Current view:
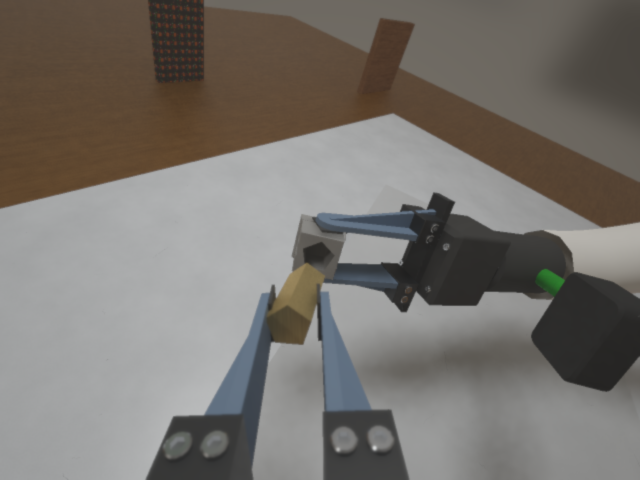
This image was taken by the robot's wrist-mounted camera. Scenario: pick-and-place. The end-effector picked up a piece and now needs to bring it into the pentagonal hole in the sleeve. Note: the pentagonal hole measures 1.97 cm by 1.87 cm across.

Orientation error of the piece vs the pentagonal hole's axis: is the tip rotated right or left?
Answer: Right
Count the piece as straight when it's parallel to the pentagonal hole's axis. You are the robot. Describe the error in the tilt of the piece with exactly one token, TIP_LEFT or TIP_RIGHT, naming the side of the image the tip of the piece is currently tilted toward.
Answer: TIP_RIGHT
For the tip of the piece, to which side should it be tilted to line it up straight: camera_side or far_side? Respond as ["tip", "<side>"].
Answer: ["tip", "camera_side"]
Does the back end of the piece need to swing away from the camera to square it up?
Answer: Yes
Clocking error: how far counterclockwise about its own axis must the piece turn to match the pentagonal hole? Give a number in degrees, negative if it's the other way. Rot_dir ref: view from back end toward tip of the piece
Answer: -14.8
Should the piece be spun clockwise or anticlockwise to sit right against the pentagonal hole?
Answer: clockwise
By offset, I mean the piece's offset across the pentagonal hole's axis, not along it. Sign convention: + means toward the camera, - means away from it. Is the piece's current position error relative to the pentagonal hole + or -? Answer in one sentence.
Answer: The error is +.
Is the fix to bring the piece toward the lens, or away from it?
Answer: Away from the lens, 1 mm.
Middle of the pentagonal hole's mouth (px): (317, 256)
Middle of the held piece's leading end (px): (307, 280)
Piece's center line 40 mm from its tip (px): (289, 323)
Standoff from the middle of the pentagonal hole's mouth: 29 mm
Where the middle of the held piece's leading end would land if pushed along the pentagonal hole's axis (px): (308, 254)
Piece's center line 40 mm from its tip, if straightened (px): (304, 333)
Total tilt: 10.0°
